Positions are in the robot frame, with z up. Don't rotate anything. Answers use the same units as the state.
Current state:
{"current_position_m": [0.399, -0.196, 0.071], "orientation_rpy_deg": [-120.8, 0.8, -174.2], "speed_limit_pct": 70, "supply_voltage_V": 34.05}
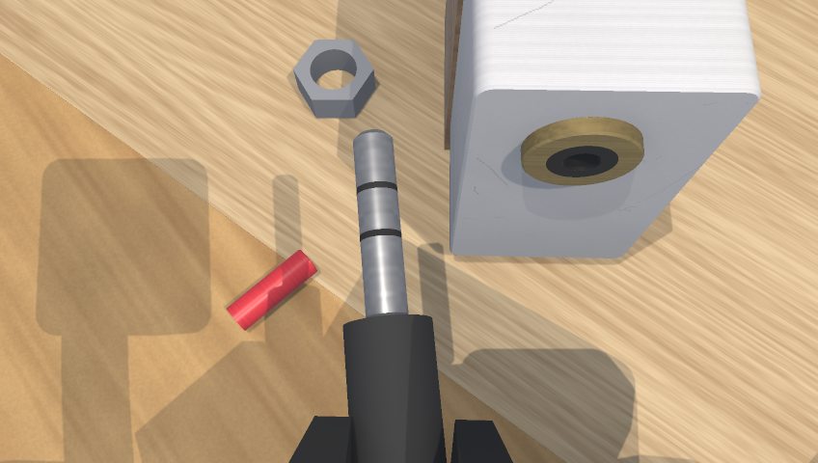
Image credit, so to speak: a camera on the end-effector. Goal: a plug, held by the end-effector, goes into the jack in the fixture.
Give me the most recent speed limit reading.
70%
